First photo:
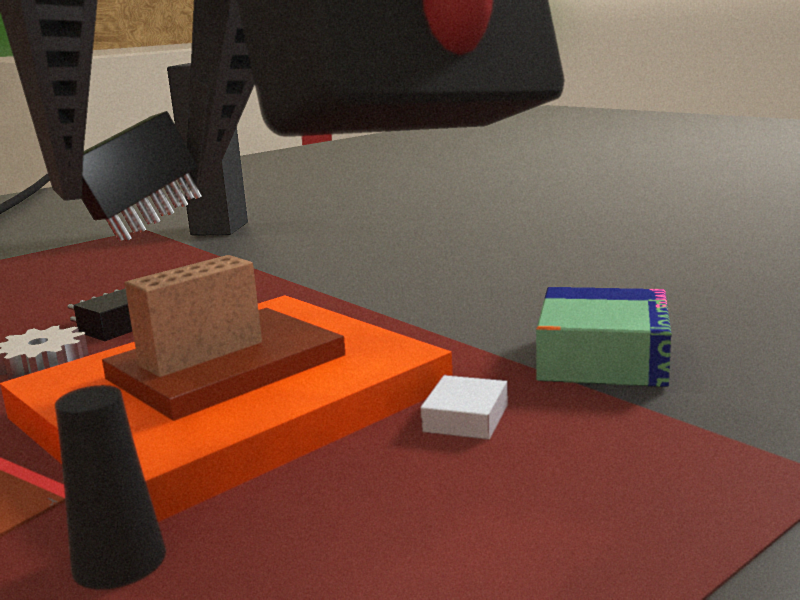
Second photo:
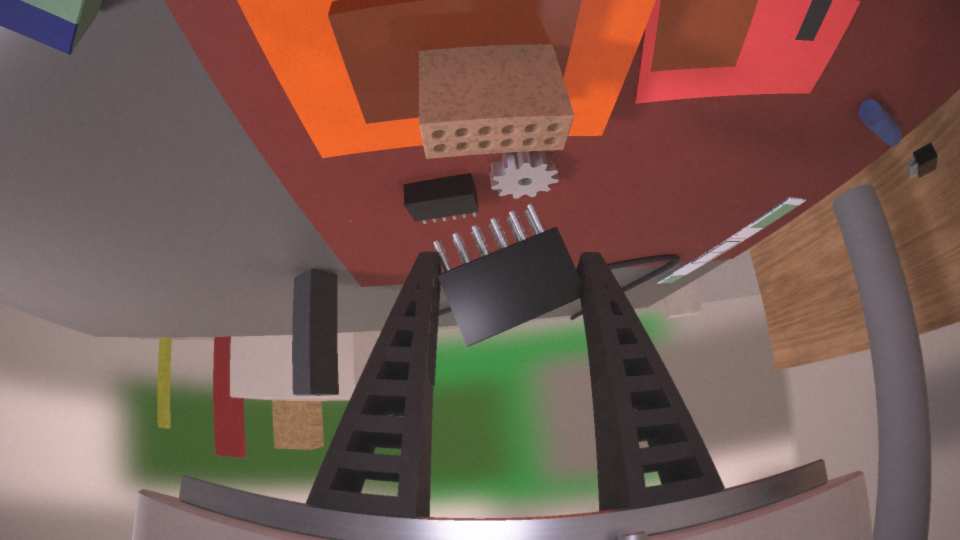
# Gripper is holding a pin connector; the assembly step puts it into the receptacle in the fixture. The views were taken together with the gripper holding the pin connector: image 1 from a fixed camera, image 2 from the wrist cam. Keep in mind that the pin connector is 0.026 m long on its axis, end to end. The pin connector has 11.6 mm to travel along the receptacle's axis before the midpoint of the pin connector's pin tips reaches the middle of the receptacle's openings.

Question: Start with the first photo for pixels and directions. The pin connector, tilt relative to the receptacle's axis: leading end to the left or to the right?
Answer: Right

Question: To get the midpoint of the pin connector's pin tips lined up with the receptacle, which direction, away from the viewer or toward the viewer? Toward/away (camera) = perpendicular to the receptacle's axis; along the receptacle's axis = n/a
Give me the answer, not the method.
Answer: Toward

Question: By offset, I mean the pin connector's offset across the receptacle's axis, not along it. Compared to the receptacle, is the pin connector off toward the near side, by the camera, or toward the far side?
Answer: Toward the far side, 20.5 mm.
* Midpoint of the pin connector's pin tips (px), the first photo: [160, 218]
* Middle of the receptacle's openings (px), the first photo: [190, 271]
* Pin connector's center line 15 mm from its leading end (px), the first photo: [135, 172]
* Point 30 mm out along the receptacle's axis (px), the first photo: [174, 164]
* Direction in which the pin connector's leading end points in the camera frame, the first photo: [0.40, 0.84, 0.36]
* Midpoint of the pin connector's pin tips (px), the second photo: [483, 225]
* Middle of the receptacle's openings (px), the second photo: [497, 137]
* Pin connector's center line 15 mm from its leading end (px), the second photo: [507, 279]
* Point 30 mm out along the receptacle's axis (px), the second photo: [514, 264]
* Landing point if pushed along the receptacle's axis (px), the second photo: [479, 186]
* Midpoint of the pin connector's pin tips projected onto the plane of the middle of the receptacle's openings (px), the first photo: [166, 255]

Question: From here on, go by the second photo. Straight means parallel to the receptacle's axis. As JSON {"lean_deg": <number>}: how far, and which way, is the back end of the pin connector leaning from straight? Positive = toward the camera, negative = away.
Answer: {"lean_deg": -12.5}

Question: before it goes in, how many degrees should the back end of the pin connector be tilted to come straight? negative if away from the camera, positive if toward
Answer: +12.5°

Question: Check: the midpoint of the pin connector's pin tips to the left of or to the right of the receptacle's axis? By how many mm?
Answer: 5.7 mm left
